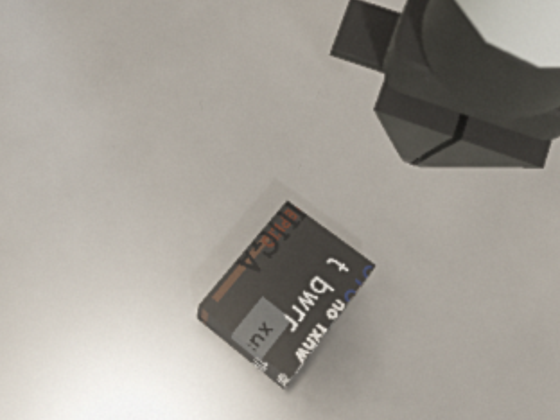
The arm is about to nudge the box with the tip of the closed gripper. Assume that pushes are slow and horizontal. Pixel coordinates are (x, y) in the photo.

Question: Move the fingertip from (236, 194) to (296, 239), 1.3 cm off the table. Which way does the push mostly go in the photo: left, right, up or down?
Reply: right

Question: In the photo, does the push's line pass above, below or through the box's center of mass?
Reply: Above it

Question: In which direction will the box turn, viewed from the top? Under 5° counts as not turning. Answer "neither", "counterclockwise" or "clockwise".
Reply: clockwise
